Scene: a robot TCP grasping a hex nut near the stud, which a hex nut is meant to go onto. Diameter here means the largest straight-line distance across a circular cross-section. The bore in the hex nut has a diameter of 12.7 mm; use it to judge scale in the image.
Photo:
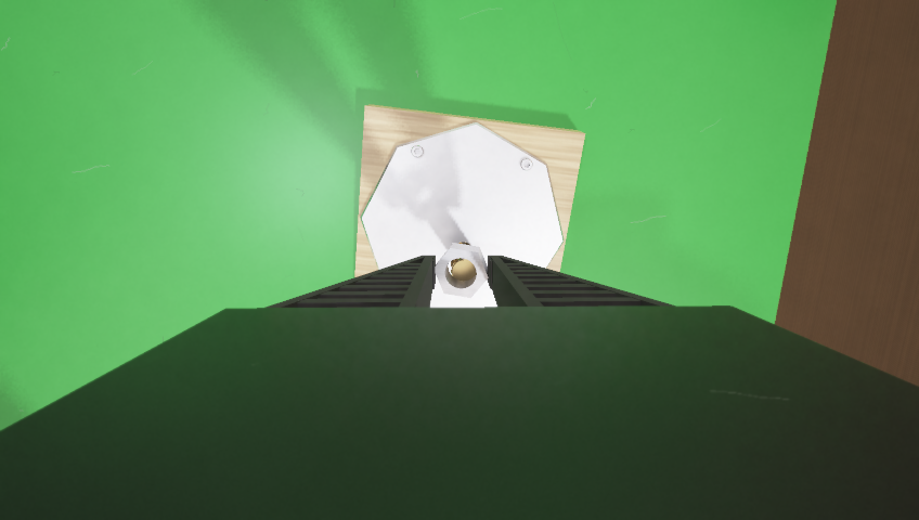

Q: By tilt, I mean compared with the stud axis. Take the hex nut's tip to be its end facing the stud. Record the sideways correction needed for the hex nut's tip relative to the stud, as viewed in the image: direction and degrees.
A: Left, 7°

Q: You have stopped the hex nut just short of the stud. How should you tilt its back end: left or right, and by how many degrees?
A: Right, 7°

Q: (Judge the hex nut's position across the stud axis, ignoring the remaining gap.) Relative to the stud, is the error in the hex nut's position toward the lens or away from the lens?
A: Toward the lens

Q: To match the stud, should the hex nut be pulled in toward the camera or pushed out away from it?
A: Pushed out
